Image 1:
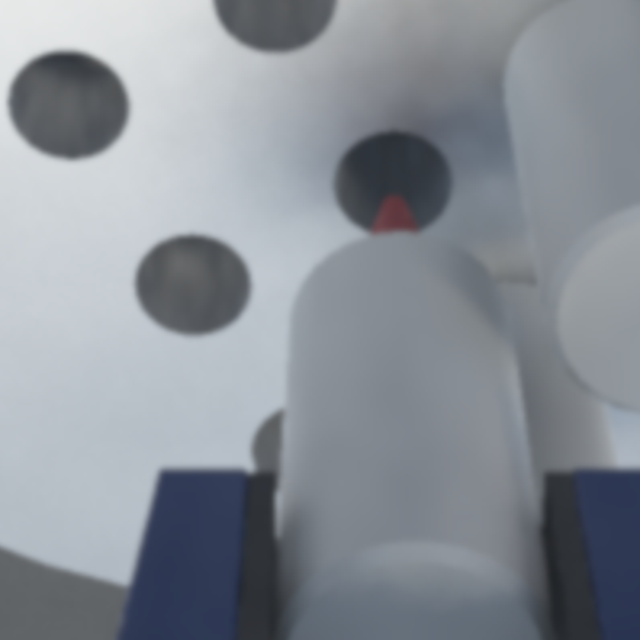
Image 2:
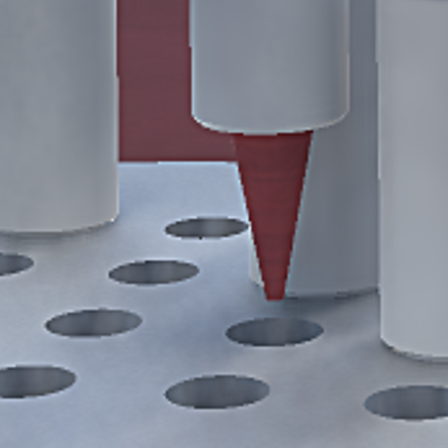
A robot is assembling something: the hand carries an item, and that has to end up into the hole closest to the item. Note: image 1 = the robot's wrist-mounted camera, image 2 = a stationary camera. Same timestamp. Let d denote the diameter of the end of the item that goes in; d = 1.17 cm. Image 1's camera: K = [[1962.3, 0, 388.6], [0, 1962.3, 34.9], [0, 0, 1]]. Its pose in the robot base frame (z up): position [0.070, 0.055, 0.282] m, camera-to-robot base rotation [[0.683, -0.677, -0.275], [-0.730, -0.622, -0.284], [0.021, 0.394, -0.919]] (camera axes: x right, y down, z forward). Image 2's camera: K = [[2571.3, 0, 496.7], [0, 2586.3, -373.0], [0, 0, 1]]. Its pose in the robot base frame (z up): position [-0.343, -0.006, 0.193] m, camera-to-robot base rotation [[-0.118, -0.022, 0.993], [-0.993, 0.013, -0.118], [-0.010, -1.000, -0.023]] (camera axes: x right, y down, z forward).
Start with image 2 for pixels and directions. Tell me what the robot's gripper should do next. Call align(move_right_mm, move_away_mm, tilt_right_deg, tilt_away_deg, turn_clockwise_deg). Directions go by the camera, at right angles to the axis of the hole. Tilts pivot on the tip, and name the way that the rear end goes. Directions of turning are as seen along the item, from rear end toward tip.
align(-0.1, 0.1, 0, 0, 0)
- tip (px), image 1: [394, 205]
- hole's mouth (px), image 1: [393, 184]
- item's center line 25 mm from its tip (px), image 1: [399, 328]
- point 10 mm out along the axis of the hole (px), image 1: [395, 229]
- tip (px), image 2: [274, 298]
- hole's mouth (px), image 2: [274, 331]
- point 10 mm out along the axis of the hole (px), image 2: [273, 257]
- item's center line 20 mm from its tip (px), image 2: [272, 149]
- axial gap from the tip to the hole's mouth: 4 mm
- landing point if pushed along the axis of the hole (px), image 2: [275, 332]
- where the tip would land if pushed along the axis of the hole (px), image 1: [393, 186]
